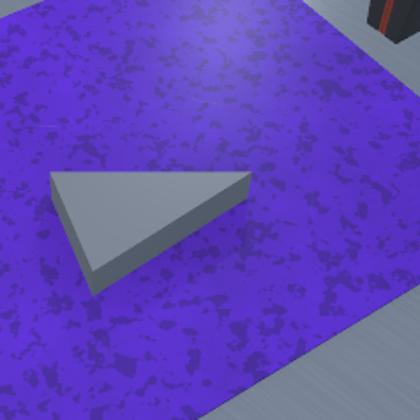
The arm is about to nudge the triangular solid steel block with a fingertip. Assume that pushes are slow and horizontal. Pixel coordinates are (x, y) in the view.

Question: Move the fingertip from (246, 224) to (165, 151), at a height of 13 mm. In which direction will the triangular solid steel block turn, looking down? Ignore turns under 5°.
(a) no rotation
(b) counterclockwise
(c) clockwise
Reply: b
